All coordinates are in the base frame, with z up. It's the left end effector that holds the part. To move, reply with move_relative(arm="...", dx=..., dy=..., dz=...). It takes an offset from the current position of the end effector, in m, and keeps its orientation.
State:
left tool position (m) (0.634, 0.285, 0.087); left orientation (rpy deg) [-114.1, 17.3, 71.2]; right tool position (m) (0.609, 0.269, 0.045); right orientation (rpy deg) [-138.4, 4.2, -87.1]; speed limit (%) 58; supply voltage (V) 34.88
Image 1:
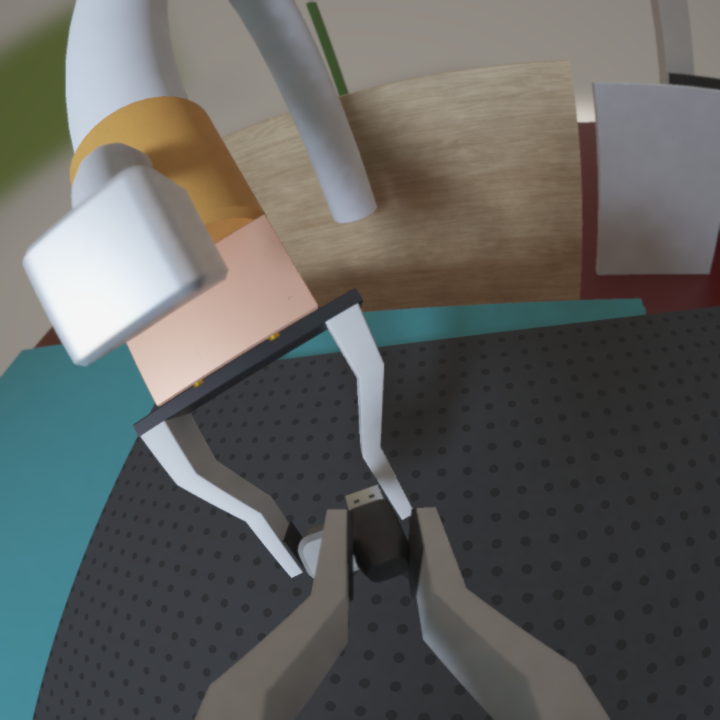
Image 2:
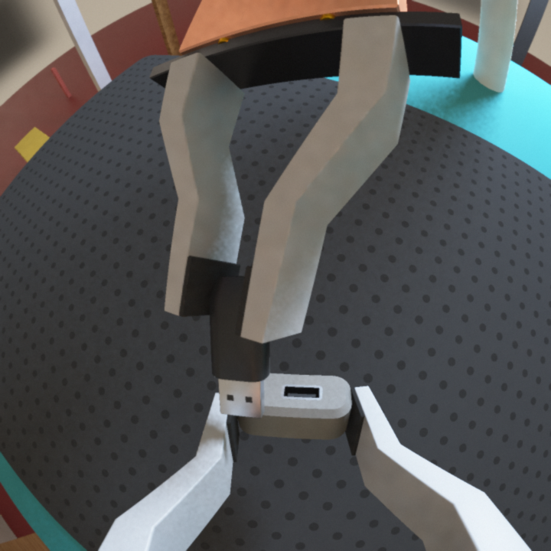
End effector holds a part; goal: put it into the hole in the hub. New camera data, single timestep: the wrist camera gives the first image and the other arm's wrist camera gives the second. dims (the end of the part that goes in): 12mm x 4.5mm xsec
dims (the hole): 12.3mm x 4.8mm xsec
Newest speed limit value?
58%
